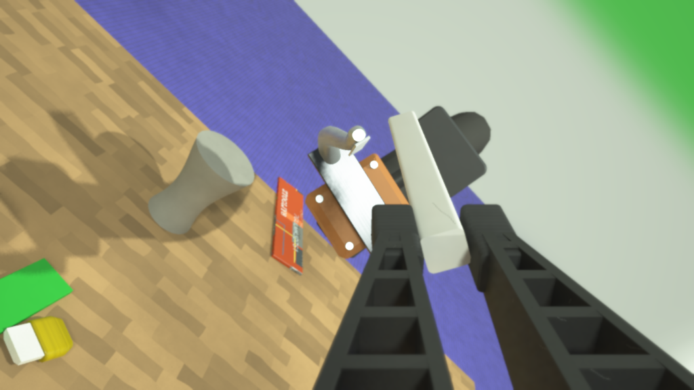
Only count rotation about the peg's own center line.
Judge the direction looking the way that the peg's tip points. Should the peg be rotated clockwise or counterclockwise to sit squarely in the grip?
clockwise
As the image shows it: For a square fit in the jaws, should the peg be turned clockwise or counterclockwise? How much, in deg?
clockwise, 18°
